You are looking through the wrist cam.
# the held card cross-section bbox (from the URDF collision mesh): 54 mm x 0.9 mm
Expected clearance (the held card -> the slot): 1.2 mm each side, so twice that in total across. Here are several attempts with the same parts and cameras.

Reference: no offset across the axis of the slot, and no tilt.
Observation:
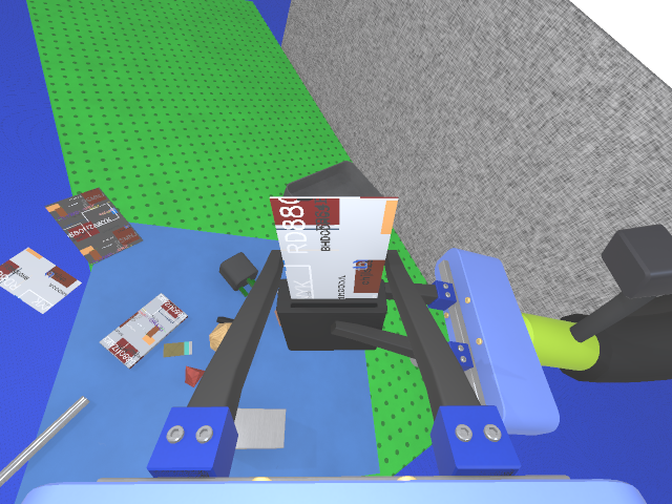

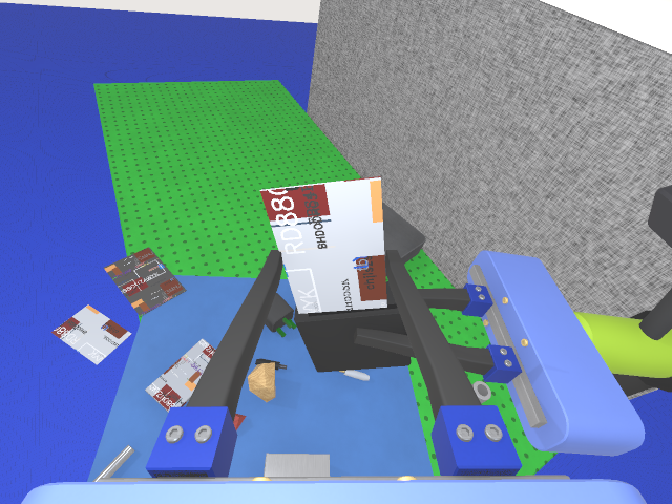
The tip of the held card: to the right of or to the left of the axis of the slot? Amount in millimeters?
left, 6.2 mm
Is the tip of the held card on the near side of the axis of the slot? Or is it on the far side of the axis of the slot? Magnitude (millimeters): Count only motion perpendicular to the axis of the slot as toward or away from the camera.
near side, 2.2 mm
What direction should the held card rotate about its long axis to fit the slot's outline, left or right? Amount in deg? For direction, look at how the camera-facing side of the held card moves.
0°
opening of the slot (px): (352, 309)
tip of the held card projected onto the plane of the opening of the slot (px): (343, 315)
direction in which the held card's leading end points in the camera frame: [0.13, 0.76, 0.63]

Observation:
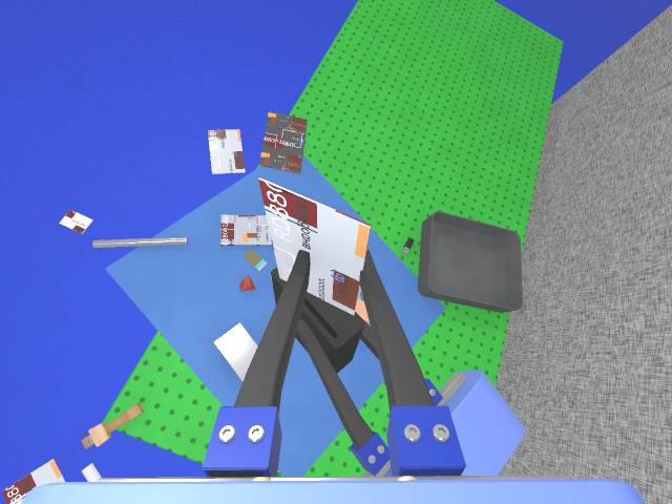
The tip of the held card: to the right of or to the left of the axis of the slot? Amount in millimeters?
right, 4.4 mm
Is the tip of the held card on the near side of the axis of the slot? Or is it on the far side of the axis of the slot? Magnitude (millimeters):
far side, 0.2 mm
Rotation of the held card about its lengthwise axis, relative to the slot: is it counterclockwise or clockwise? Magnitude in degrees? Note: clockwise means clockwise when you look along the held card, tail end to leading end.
counterclockwise, 21°
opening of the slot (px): (308, 304)
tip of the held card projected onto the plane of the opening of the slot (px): (315, 304)
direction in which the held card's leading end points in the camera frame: [-0.03, 0.57, 0.82]

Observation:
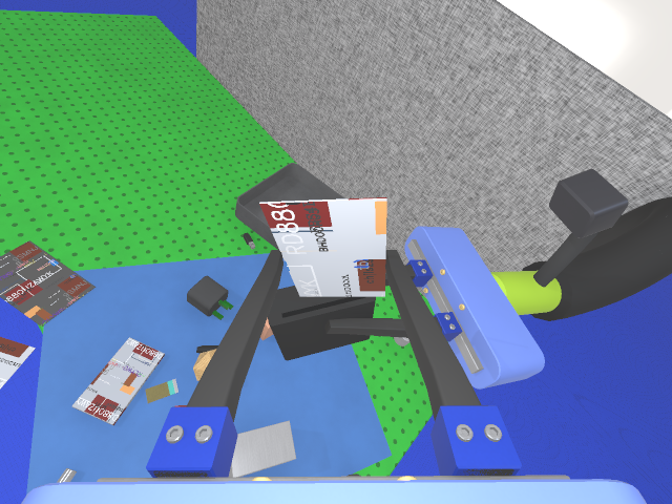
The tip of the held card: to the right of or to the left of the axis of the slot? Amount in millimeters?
right, 11.5 mm
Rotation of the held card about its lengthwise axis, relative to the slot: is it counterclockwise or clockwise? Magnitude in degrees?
clockwise, 18°
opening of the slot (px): (324, 305)
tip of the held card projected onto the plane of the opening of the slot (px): (342, 304)
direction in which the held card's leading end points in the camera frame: [0.11, 0.58, 0.81]

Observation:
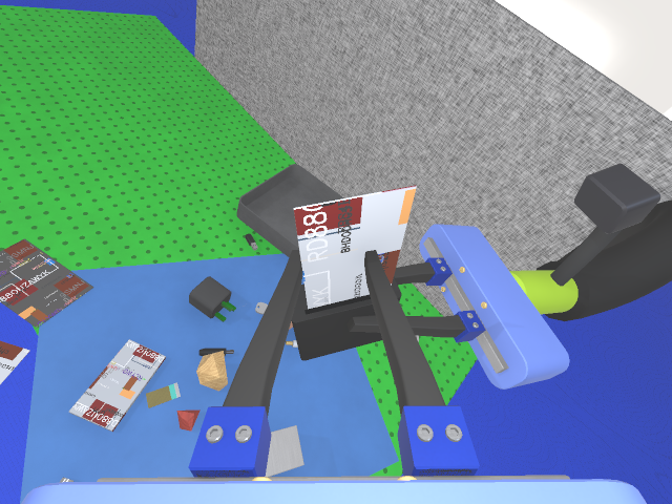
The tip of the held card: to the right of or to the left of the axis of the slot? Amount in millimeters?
right, 0.5 mm
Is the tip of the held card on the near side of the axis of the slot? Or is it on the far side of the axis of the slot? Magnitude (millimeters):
far side, 0.6 mm
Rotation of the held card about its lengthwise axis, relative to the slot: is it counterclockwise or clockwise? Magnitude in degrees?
0°
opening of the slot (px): (348, 301)
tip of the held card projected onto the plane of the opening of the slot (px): (349, 300)
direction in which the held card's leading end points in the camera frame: [0.00, 0.61, 0.79]

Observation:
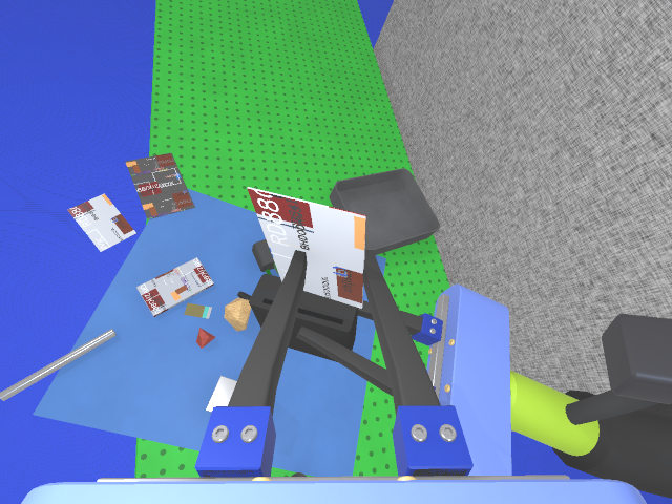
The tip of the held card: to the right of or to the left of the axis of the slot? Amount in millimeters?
right, 13.9 mm
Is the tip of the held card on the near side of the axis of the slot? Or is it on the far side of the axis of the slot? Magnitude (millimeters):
far side, 0.4 mm
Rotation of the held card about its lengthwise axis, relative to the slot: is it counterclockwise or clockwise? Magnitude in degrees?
clockwise, 3°
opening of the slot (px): (302, 310)
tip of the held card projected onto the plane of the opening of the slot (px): (322, 306)
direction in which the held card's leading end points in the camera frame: [0.05, 0.57, 0.82]

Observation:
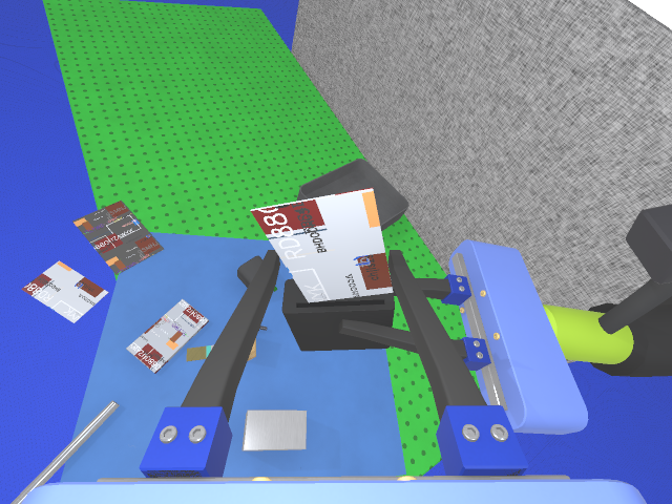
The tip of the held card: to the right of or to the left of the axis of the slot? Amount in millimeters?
right, 6.7 mm
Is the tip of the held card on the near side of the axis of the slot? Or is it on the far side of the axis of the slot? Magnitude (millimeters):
far side, 0.4 mm
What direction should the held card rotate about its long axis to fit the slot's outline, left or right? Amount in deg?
0°
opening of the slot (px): (340, 303)
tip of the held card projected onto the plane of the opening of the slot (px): (350, 301)
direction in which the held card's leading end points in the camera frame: [0.23, 0.59, 0.77]

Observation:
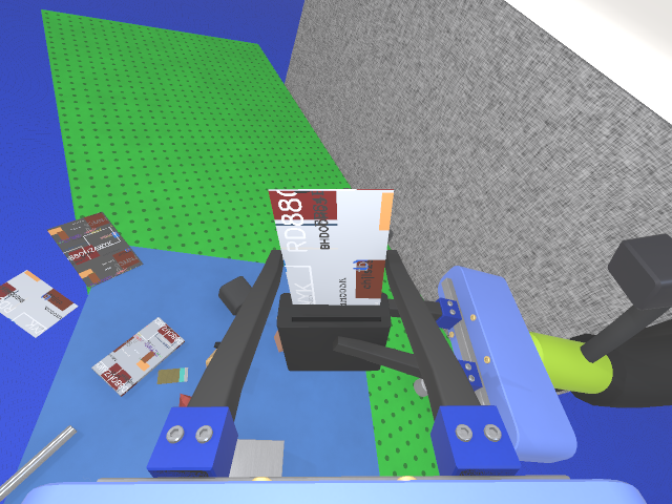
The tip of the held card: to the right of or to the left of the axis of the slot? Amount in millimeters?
left, 0.2 mm
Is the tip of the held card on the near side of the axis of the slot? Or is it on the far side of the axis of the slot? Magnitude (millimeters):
far side, 4.6 mm
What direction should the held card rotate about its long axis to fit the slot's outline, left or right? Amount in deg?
right, 2°
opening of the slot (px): (336, 319)
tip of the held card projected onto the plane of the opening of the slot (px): (336, 312)
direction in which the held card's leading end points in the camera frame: [0.03, 0.69, 0.72]
